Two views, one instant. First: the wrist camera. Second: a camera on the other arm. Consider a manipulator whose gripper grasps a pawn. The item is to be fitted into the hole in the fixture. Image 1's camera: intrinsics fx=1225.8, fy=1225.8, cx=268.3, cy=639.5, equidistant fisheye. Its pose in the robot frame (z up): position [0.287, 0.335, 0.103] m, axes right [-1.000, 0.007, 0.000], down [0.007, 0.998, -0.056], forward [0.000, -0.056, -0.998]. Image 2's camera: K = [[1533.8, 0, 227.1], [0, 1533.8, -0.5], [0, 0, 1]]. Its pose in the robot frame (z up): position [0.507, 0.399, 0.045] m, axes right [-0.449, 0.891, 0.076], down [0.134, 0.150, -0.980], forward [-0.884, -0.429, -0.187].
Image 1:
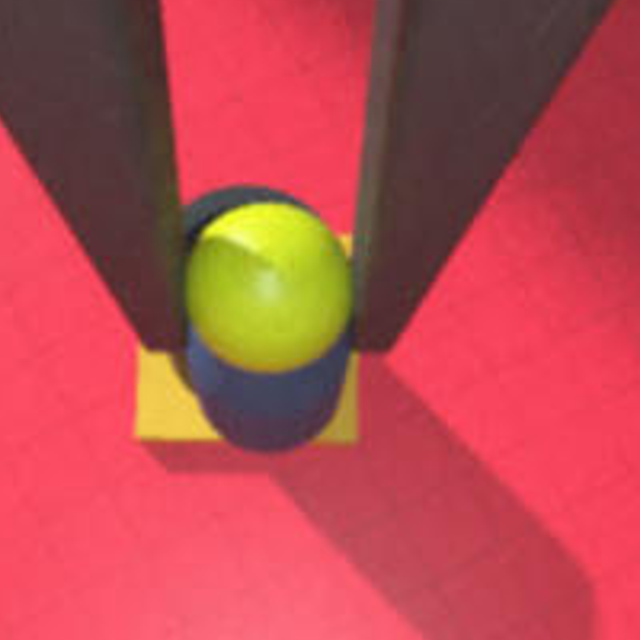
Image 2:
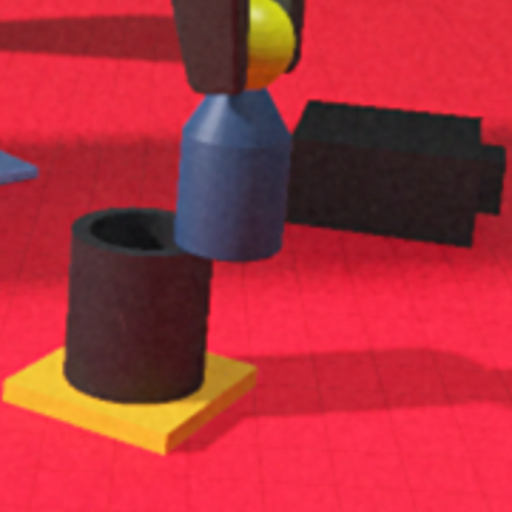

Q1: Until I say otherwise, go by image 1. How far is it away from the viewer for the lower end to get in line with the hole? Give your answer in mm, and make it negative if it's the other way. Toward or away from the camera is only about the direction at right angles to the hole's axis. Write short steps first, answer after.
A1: Image 1: lower end at (268, 382), hole at (245, 271)
Image 2: lower end at (228, 244), hole at (143, 230)
Let g be the gap along the axis, d the offset away from image 1's camera, and s the offset to the right in image 1
s ≈ 2.4 mm
In image 1 it looks -13.8 mm out along the axis: 0.35 g + 0.94 d - 0.02 s = -13.8
In image 2 it looks -1.4 mm out along the axis: 0.94 g + 0.15 d + 0.3 s = -1.4
Solving: g = 0.1 mm, d = -14.7 mm
Final answer: 14.7
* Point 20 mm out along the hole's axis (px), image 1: (242, 209)
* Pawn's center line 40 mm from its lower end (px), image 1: (268, 268)
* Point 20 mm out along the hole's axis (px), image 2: (151, 116)
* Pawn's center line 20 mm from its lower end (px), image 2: (237, 128)
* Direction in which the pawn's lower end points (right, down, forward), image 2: [-0.08, 0.98, 0.19]
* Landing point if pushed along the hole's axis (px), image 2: (228, 245)
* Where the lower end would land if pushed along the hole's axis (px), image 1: (268, 383)
